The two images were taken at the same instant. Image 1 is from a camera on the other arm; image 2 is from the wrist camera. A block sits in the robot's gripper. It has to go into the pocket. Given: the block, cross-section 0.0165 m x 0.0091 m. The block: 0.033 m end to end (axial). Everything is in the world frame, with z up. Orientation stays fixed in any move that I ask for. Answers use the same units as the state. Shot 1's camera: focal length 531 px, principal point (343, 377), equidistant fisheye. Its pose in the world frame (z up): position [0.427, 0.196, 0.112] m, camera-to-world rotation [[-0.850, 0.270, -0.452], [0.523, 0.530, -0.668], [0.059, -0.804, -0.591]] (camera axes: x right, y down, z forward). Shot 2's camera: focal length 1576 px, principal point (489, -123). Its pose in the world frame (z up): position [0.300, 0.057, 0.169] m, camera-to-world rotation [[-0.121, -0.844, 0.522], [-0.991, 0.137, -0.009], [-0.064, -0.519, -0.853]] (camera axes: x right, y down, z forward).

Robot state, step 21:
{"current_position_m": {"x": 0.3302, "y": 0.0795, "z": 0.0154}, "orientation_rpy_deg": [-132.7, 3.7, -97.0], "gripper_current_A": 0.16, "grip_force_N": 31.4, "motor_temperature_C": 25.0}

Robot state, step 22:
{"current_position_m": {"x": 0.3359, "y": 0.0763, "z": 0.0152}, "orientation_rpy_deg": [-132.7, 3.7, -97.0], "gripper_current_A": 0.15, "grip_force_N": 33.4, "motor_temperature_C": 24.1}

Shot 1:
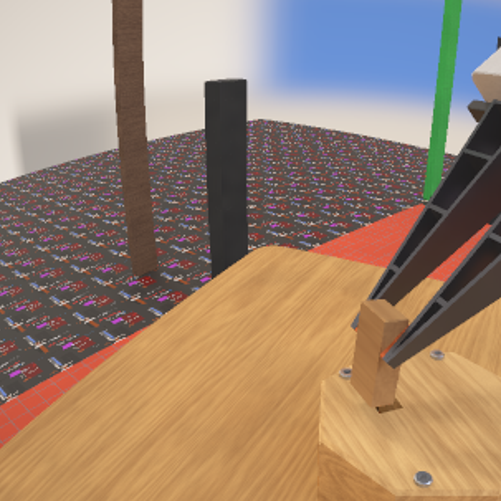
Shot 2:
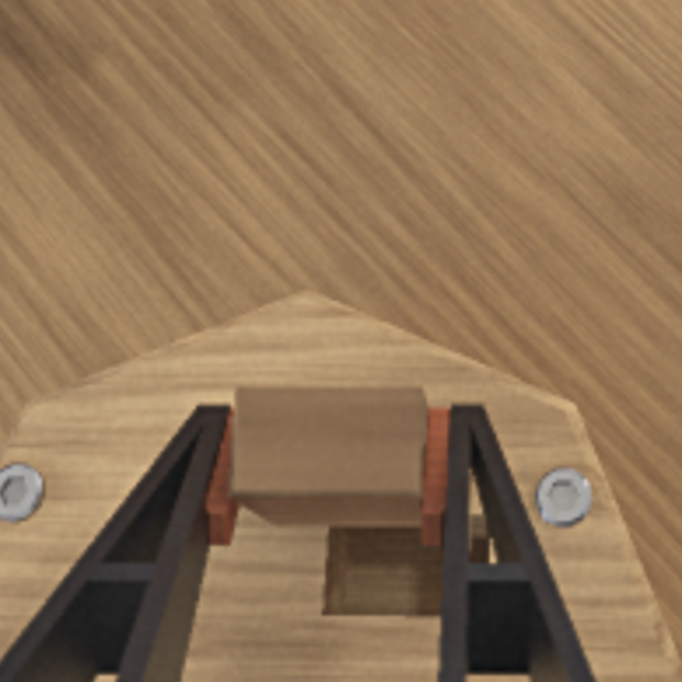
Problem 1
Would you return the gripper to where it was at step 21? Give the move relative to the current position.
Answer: {"x": -0.0057, "y": 0.0032, "z": 0.0002}
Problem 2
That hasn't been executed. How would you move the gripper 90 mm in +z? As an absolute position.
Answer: {"x": 0.3359, "y": 0.0763, "z": 0.1052}
